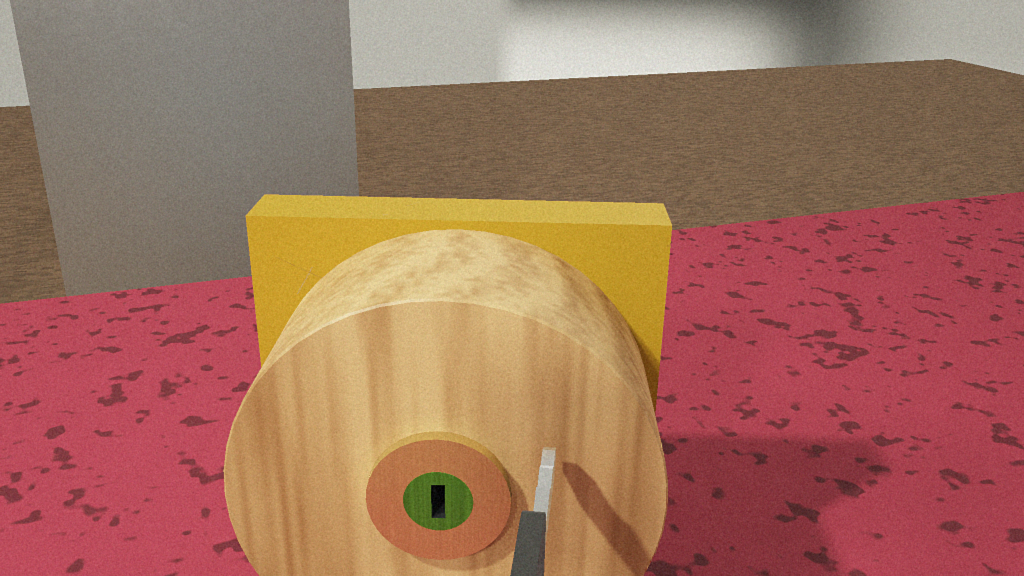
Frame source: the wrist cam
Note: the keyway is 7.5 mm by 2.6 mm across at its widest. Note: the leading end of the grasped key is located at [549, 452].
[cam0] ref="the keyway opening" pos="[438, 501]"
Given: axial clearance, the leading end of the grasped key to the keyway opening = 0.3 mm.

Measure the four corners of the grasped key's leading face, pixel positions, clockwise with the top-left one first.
[543, 446], [556, 447], [555, 457], [543, 456]

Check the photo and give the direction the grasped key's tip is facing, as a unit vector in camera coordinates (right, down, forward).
[0.12, -0.39, 0.91]

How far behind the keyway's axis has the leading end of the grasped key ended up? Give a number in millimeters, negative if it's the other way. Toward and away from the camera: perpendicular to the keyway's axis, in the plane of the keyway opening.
-12.7

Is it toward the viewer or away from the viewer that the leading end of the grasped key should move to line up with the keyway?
away

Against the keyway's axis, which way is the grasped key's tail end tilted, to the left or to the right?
left

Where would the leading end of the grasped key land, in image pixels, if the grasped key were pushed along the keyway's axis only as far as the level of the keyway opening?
[549, 451]

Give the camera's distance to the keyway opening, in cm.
17.7 cm

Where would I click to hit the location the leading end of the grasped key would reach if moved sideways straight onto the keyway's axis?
[438, 502]

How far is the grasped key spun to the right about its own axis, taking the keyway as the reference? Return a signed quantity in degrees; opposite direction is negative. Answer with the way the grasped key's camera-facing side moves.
0

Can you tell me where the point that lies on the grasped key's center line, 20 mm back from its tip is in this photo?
[540, 521]

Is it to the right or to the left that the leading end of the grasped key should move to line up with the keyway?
left
